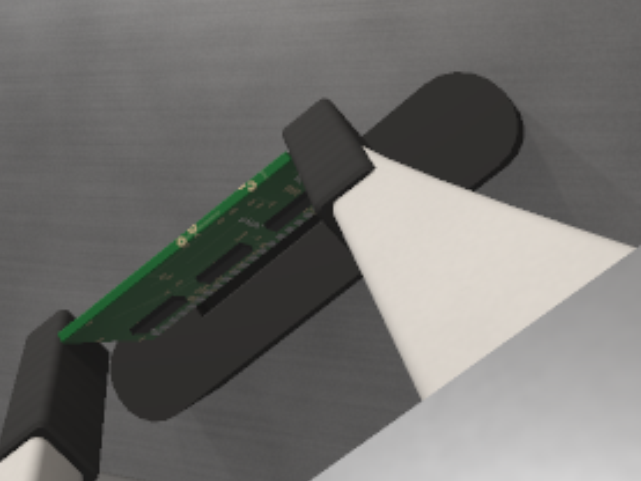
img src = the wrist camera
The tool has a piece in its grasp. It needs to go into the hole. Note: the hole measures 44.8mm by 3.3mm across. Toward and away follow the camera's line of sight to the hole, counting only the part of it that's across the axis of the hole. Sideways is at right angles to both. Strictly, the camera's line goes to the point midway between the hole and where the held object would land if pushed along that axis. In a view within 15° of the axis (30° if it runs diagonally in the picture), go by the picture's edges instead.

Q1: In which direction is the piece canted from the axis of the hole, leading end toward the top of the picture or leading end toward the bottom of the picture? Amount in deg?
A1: down, 8 degrees
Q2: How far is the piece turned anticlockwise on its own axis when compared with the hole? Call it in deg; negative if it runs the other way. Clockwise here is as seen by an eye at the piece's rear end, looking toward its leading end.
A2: 0
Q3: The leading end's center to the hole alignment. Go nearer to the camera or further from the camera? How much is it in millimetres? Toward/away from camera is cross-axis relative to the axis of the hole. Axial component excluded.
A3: further, 11.4 mm
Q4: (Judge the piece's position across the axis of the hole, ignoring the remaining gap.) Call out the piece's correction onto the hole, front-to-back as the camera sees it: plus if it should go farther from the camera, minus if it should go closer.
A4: +11.4 mm
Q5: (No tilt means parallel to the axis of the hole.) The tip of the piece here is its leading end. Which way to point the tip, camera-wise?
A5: Toward the camera.
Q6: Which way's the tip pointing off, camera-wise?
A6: Away from the camera.
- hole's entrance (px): (268, 254)
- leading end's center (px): (243, 263)
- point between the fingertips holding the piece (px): (192, 246)
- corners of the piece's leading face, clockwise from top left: (149, 331), (337, 184), (343, 192), (154, 339)
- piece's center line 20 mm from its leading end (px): (201, 255)
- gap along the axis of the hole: 46.4 mm
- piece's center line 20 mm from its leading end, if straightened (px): (198, 276)
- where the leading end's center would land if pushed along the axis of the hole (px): (315, 242)
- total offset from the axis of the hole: 11.4 mm
